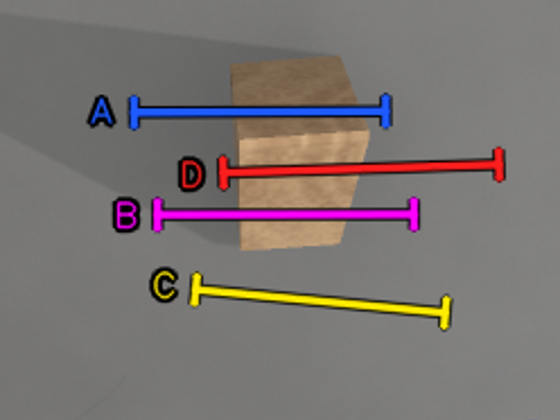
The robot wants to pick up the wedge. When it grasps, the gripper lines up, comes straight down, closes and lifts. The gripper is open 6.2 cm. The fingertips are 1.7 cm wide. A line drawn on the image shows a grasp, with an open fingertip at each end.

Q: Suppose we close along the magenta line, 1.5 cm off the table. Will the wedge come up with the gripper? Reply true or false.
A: true
